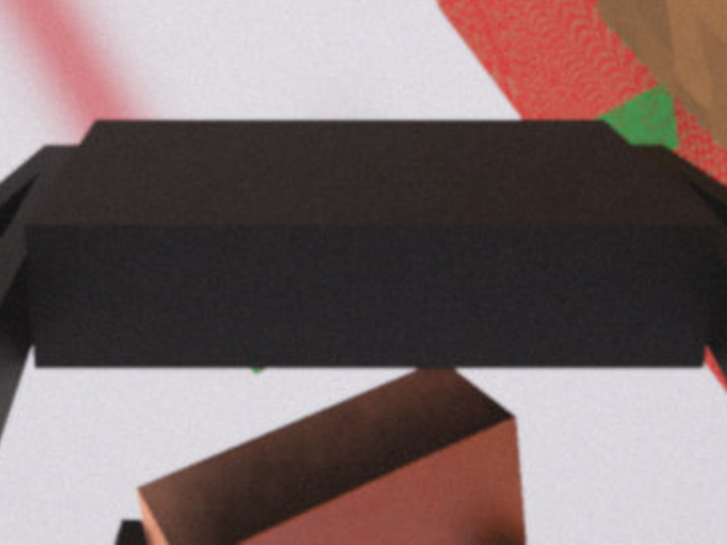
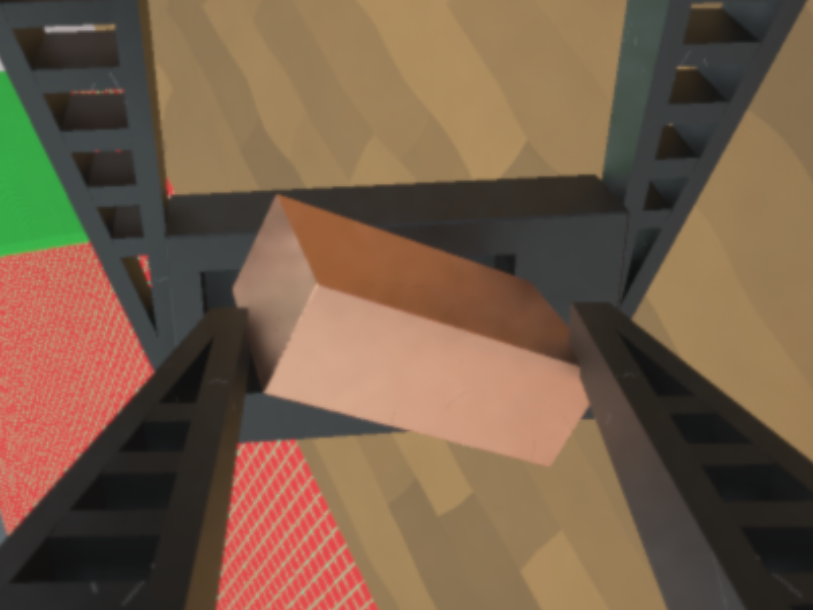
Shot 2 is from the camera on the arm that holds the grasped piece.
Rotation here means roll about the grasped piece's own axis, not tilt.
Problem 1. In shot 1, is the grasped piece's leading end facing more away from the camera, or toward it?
toward

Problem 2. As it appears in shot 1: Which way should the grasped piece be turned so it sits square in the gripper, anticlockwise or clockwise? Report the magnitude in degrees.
27 deg clockwise

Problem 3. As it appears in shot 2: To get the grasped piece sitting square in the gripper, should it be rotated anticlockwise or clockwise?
anticlockwise
